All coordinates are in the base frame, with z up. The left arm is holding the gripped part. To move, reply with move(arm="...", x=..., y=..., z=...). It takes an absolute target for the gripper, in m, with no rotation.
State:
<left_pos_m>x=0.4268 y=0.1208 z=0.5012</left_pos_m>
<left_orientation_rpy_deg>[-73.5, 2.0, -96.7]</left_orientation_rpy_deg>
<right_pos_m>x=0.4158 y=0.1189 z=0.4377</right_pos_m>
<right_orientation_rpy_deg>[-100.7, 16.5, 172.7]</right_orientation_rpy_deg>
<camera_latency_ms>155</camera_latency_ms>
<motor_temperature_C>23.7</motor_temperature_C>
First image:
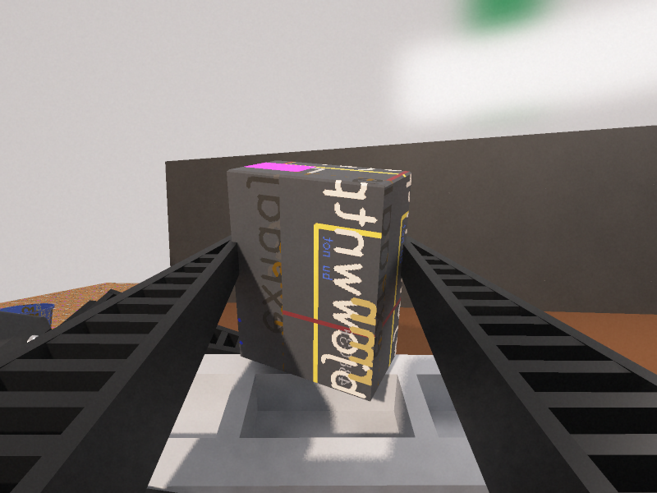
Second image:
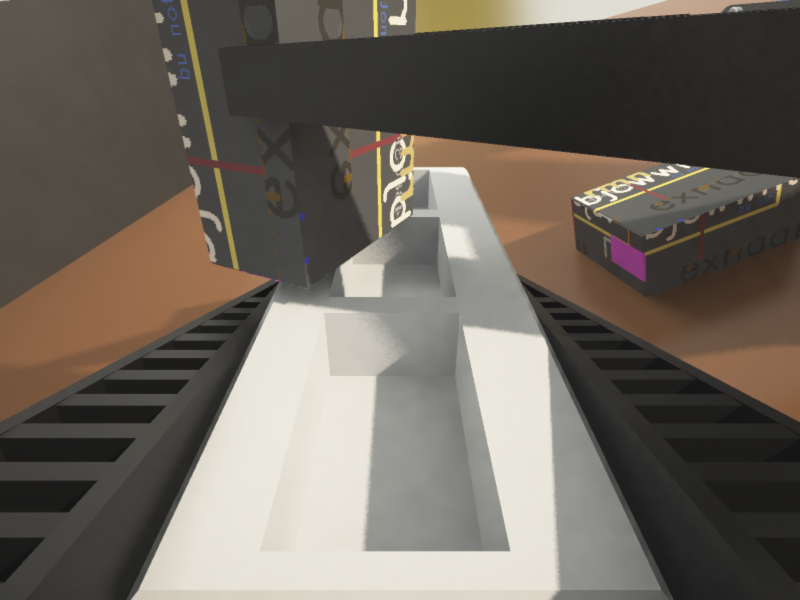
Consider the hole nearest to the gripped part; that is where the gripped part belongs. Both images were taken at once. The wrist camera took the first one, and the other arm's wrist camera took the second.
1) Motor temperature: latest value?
23.7 C
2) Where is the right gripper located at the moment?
x=0.4158 y=0.1189 z=0.4377
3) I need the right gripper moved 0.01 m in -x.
move(arm="right", x=0.4058, y=0.1189, z=0.4377)
